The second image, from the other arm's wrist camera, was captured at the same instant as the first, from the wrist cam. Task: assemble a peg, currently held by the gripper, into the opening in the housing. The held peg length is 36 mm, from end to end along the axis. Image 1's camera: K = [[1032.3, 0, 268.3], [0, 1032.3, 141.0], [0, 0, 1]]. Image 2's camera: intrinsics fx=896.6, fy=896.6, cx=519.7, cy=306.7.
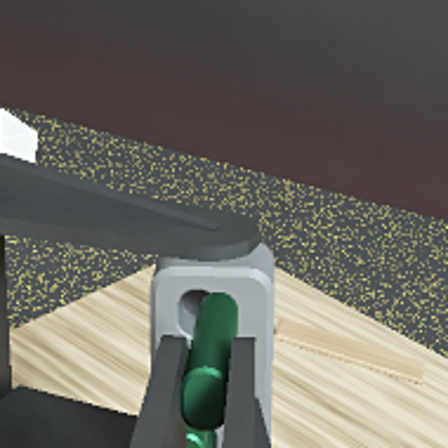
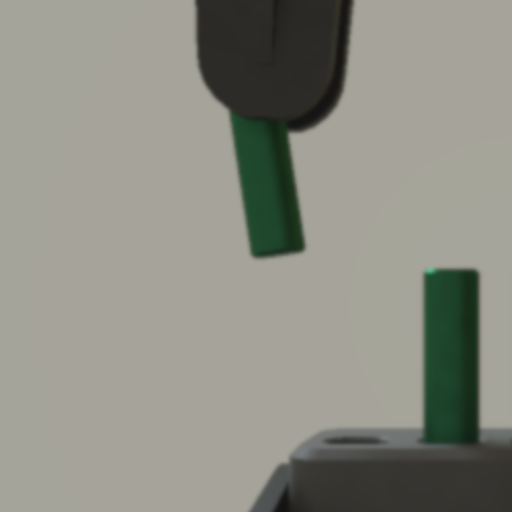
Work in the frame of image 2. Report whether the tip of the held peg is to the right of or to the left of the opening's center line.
left
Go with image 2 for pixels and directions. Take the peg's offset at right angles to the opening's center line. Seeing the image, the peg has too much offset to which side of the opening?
The left
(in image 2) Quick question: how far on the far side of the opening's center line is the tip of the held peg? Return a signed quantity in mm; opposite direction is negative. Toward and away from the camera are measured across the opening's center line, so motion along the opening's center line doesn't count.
+9
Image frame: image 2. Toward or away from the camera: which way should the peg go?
Toward the camera
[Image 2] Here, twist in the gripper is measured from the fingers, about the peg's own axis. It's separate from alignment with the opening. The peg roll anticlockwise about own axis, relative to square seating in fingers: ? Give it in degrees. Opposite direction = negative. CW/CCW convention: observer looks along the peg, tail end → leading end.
0
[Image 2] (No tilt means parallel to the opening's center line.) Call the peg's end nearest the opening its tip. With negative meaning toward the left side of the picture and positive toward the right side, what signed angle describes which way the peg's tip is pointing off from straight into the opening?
+8°
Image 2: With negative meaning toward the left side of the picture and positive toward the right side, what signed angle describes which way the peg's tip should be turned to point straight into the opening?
-8°
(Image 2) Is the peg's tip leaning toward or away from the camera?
It's leaning toward the camera.
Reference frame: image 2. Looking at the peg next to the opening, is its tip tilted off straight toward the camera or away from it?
Its tip is tilted off toward the camera.
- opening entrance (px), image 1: (197, 314)
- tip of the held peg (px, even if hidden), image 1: (218, 317)
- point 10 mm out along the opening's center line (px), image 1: (193, 338)
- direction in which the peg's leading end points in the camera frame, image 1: [0.00, -0.13, 0.99]
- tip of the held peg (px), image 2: (279, 255)
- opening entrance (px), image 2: (358, 440)
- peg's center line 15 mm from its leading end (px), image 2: (265, 163)
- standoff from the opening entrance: 29 mm
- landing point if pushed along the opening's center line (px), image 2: (279, 434)
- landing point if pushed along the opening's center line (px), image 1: (227, 249)
